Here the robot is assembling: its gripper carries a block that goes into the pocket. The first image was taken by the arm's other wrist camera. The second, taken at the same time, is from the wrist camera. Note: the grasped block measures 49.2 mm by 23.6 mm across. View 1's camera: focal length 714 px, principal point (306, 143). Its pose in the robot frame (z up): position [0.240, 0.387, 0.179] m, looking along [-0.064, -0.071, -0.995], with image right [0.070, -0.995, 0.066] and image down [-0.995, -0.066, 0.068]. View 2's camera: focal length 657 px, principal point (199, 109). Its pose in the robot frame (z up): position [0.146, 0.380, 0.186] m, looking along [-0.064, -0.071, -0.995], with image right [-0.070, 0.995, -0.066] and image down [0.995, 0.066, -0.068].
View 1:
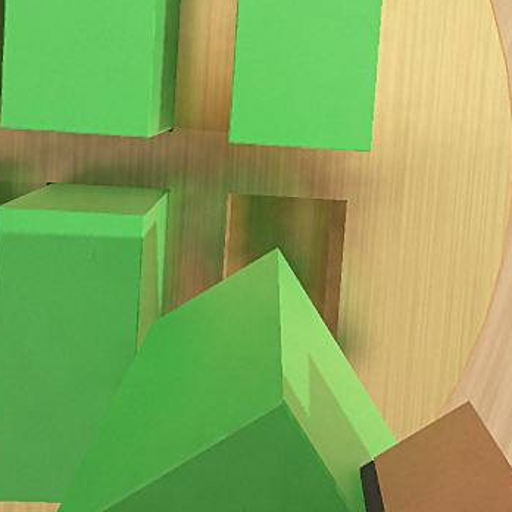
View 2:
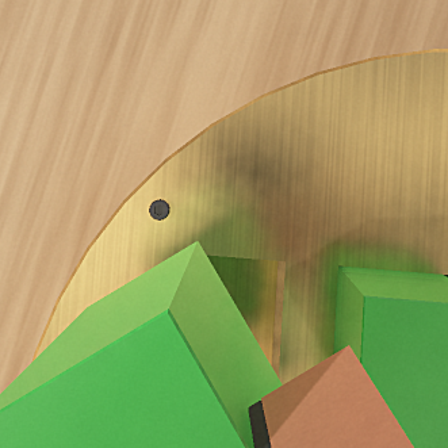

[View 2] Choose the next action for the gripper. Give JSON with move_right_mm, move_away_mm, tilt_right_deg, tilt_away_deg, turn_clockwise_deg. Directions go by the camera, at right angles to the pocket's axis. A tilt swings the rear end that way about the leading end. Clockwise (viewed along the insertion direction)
{"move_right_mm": 1.9, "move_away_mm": 5.5, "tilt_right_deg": -1, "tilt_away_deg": 1, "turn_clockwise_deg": 35}
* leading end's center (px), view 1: (293, 409)
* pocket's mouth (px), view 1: (279, 315)
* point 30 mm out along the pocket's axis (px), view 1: (284, 371)
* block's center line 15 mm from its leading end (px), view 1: (296, 456)
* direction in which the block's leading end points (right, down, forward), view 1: [-0.05, -0.08, 1.00]
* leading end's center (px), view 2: (211, 394)
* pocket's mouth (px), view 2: (224, 368)
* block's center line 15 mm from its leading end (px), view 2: (208, 428)
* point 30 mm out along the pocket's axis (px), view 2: (219, 422)
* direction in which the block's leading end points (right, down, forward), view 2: [0.05, 0.08, 1.00]
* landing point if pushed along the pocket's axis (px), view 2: (218, 343)
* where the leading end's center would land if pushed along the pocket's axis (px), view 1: (286, 342)
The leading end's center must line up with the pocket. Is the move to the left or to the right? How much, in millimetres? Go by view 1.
0.8 mm left
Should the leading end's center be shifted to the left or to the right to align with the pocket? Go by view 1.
left
